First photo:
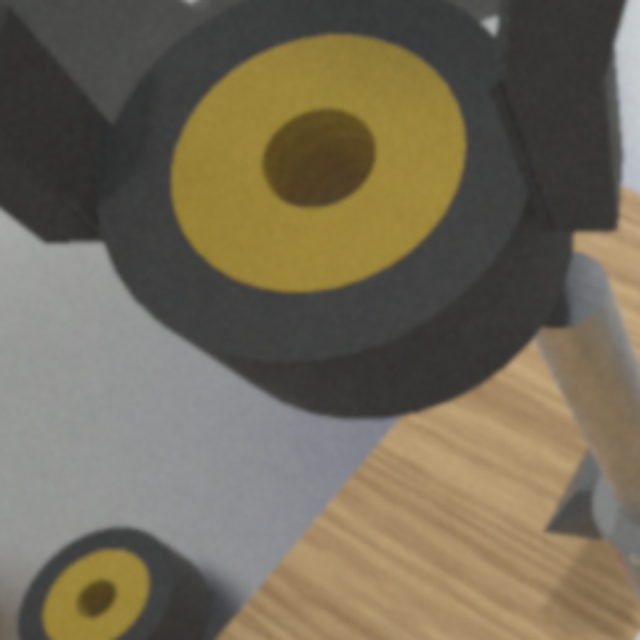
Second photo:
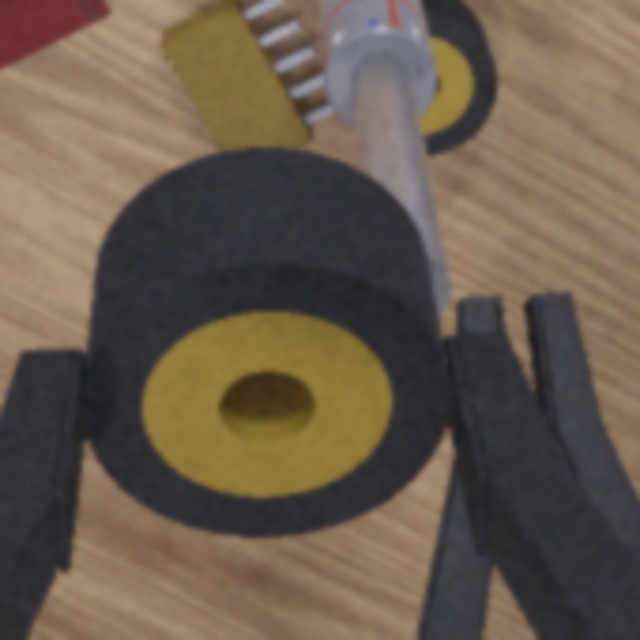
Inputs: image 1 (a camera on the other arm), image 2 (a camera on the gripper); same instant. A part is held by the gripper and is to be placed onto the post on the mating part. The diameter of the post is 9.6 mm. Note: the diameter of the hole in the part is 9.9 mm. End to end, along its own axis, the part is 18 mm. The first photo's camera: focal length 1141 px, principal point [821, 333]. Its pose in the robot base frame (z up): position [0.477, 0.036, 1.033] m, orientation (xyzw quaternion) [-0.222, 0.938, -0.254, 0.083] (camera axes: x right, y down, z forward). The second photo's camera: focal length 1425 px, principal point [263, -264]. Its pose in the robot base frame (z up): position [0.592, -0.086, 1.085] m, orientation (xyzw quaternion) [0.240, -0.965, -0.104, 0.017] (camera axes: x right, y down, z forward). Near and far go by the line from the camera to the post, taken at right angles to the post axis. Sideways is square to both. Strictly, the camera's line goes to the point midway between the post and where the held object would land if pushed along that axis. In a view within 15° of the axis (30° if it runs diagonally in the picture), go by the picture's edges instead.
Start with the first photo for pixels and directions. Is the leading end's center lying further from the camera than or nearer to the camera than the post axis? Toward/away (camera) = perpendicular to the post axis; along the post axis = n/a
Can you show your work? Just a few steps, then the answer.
The first photo: leading end at [390, 244], post at [561, 288]
The second photo: leading end at [261, 277], post at [410, 290]
Let g be the gap along the axis, d the offset away from the first photo's camera, and s the offset to the right in the first photo
s ≈ -12.9 mm
In the first photo it looks 10.7 mm out along the axis: 0.59 g + 0.8 d + 0.07 s = 10.7
In the second photo it looks -3.2 mm out along the axis: 0.55 g - 0.77 d - 0.31 s = -3.2
Solving: g = 3.6 mm, d = 11.9 mm
Answer: Further

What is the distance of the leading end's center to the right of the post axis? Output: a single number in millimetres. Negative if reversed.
-12.9

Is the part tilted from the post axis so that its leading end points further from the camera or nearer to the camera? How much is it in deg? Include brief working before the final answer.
Leading end at [390, 244]
10 mm back along its center line: [353, 199]
If it were straight, that would be at [351, 182]
The difference has a component of 14.5 px nearer to the camera
At about 7.87 px/mm, that's 14.5 / 7.87 = 1.8 mm
Its back end leans asin(1.8 / 10) = 10° that way, so its leading end points further from the camera
Answer: 10° further
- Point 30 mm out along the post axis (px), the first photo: [472, 83]
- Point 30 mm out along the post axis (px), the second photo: [436, 474]
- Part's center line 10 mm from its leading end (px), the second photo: [264, 346]
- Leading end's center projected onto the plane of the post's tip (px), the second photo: [262, 259]
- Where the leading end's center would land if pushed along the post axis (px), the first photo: [403, 264]

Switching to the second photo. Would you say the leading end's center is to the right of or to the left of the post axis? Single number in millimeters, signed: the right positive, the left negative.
-16.9
